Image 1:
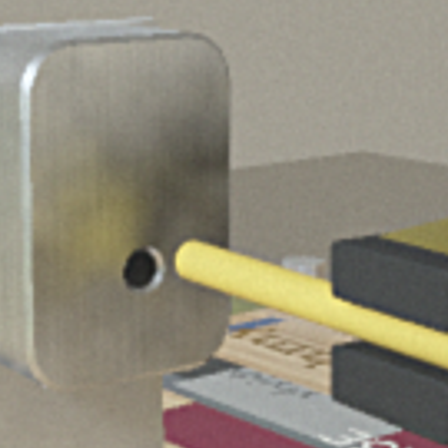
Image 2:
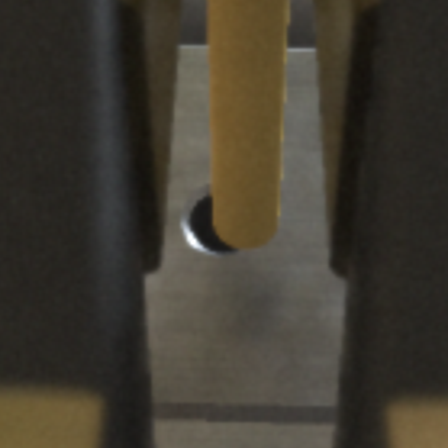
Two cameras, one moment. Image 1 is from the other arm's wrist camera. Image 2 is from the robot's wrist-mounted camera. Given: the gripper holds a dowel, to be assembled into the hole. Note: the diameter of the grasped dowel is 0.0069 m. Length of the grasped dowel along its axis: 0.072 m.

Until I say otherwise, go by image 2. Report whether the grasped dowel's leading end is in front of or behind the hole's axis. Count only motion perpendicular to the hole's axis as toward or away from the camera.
in front
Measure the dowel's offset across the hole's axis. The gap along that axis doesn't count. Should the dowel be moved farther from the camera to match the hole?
Yes
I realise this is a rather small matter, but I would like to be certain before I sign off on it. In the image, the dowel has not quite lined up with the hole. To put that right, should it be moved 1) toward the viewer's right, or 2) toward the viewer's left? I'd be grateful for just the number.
2
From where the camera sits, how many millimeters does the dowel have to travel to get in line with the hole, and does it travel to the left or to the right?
2.7 mm, to the left
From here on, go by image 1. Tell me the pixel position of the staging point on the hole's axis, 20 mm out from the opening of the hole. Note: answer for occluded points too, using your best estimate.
x=206, y=292
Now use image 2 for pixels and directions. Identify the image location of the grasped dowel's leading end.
x=245, y=217
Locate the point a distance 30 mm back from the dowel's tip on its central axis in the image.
x=247, y=28
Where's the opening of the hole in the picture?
x=220, y=217
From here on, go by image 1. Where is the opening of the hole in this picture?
x=143, y=270
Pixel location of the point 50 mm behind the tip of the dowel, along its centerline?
x=379, y=321
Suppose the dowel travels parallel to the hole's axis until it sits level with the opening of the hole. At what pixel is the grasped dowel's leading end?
x=165, y=251
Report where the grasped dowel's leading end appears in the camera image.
x=192, y=260
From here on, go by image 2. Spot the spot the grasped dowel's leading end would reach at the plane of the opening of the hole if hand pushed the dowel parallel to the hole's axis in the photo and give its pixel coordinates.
x=245, y=260
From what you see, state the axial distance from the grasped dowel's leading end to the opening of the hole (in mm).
8.6 mm
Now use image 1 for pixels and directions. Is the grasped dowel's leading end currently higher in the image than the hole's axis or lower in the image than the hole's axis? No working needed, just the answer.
higher
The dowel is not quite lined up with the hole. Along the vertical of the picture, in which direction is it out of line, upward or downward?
Upward
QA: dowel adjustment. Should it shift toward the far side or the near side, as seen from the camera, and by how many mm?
Near side, 3.4 mm
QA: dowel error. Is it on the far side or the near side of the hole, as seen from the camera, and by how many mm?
Far side, 3.4 mm
